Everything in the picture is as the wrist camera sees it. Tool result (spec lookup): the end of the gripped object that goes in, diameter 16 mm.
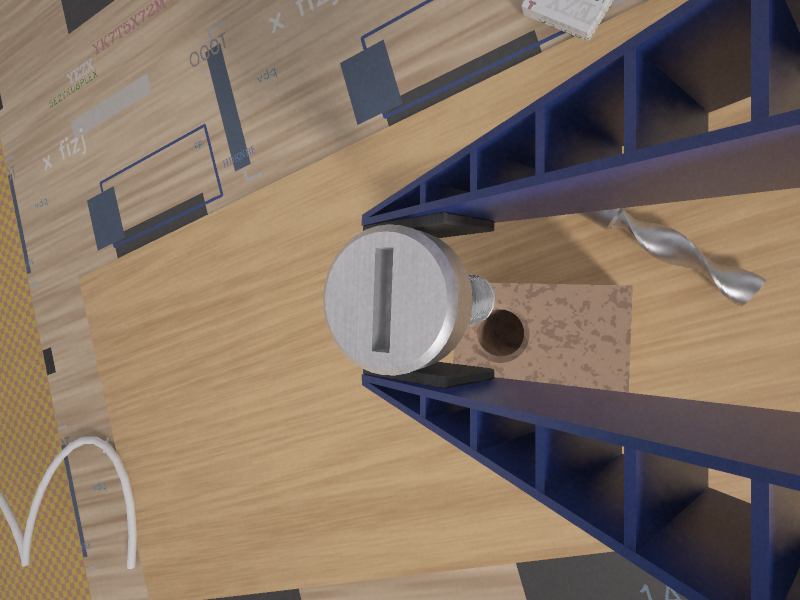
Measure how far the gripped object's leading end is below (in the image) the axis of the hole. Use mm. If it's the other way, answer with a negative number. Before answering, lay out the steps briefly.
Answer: Tip at [470, 299], hole at [499, 333]
Gap along the axis ≈ 18.5 mm
Pushed straight in, it lands at [483, 299]
Its miss has a component of 33.6 px toward the top of the picture
Scale that way ≈ 2.91 px/mm
Offset = 33.6 / 2.91 = 11.5 mm
So: -11.5
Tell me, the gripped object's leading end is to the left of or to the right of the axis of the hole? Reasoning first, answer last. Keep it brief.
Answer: Tip at [470, 299], hole at [499, 333]
Gap along the axis ≈ 18.5 mm
Pushed straight in, it lands at [483, 299]
Its miss has a component of 15.8 px left
Scale that way ≈ 2.91 px/mm
Offset = 15.8 / 2.91 = 5.4 mm
So: left
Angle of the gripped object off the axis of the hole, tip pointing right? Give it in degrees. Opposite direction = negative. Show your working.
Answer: Tip at [470, 299]
50 mm back along its center line: [403, 299]
If it were straight, that would be at [417, 299]
The difference has a component of 14.2 px left
At about 4.36 px/mm, that's 14.2 / 4.36 = 3.3 mm
Its tail end leans asin(3.3 / 50) = 4° that way, so its tip points right
So: +4
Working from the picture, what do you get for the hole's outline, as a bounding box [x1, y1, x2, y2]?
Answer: [475, 309, 523, 356]
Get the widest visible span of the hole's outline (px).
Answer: 48 px
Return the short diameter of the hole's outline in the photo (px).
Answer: 47 px
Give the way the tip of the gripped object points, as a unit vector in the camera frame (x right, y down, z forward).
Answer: [0.43, 0.00, 0.90]
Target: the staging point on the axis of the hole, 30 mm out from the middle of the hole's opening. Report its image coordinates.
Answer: [480, 339]
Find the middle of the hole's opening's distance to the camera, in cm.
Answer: 17.0 cm
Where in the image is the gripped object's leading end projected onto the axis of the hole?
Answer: [488, 337]
